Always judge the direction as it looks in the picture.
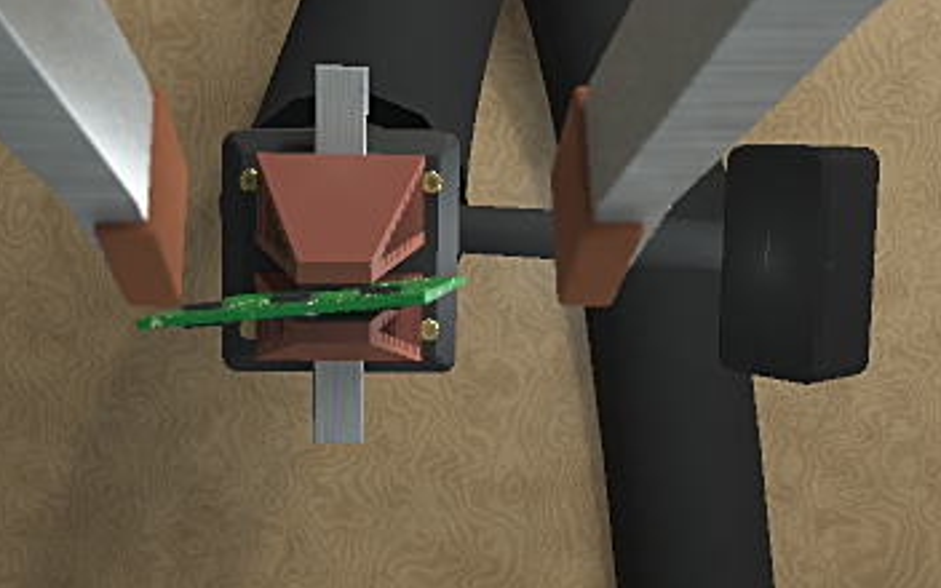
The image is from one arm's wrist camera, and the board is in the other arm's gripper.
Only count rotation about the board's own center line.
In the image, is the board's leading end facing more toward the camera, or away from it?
toward

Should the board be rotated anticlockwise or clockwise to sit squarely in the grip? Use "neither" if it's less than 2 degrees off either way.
clockwise
